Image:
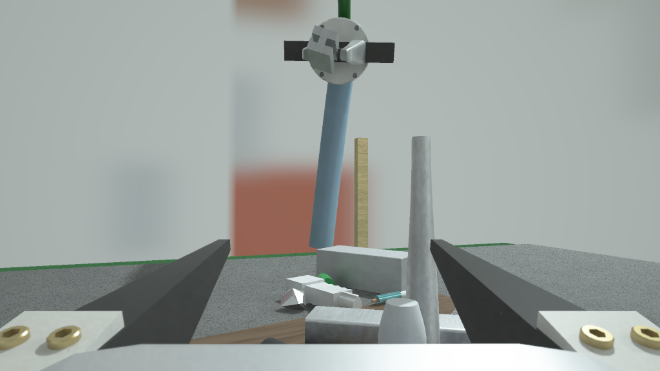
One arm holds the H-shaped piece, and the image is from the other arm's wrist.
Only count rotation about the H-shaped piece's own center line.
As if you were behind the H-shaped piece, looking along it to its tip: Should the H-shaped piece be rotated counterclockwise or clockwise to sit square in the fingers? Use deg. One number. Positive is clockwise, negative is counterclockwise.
17
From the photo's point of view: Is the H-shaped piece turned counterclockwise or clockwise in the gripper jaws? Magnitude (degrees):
17 degrees clockwise
